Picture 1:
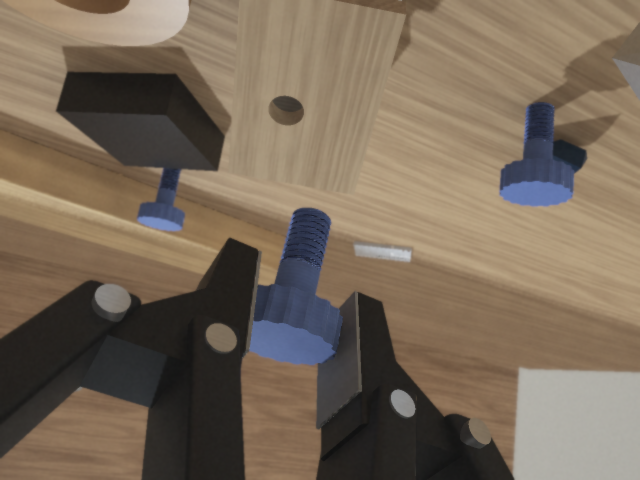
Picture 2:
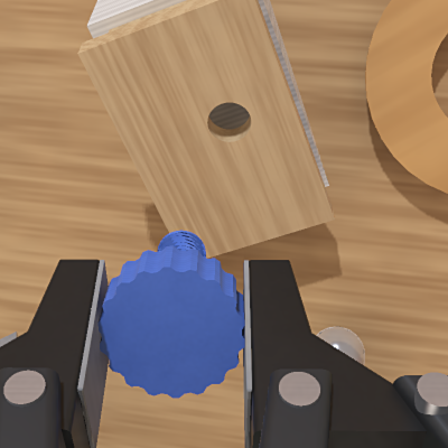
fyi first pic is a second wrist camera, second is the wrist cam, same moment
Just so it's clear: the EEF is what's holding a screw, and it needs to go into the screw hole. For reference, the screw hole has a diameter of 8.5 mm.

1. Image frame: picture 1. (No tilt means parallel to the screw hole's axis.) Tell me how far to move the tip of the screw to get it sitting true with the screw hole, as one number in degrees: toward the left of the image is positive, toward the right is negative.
5°
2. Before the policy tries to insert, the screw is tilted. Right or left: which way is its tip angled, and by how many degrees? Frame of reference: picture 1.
Right, 5 degrees
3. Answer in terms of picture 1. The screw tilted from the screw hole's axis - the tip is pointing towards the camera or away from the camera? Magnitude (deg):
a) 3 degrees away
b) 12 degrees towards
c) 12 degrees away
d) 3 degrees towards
b
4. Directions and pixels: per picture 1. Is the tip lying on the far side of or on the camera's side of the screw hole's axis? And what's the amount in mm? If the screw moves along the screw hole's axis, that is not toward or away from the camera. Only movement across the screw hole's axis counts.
2 mm to the camera's side
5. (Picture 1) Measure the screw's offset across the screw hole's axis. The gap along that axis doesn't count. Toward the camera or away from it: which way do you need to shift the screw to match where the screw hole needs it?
Away
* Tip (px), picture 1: (311, 218)
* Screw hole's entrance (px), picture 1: (286, 110)
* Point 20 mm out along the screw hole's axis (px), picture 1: (274, 167)
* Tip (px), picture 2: (181, 252)
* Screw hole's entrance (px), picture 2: (229, 122)
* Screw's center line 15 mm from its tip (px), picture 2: (176, 294)
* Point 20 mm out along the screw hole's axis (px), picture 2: (229, 175)
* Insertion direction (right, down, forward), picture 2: [0.01, -0.56, 0.83]
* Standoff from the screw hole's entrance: 35 mm
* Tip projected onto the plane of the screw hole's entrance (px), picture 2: (190, 147)
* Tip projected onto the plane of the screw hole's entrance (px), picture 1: (325, 110)
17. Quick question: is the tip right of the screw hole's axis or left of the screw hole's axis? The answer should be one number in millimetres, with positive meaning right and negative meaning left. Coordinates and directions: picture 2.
-7
